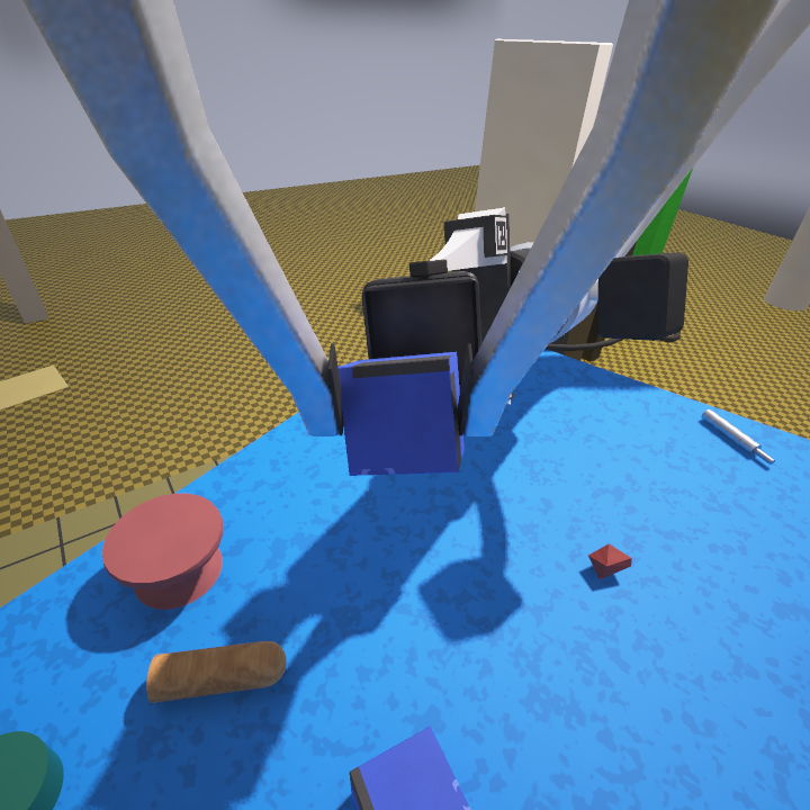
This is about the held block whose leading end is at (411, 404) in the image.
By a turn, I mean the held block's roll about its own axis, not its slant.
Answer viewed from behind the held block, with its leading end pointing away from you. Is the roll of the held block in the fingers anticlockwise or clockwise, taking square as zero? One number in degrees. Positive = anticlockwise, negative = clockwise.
5.7
